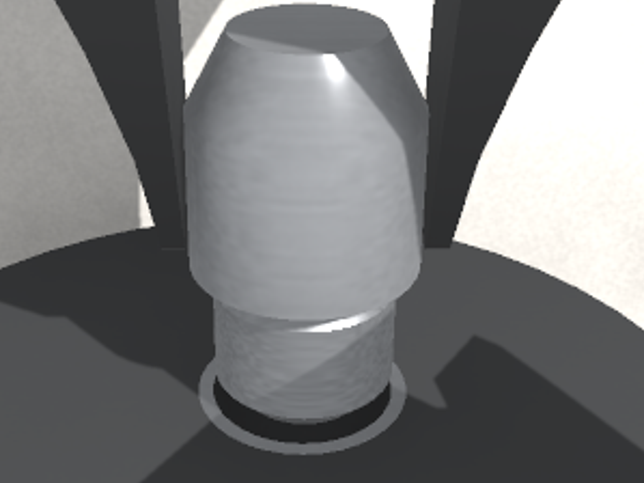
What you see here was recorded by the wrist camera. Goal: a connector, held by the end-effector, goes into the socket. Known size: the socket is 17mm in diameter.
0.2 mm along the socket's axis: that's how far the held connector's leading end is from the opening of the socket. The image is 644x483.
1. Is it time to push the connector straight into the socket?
Yes. It's lined up and straight, so slide it straight in.
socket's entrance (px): (302, 386)
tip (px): (303, 385)
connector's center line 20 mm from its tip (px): (305, 197)
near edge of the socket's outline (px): (301, 444)
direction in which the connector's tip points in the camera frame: [-0.01, 0.91, 0.42]
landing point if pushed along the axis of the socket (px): (303, 386)
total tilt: 0°
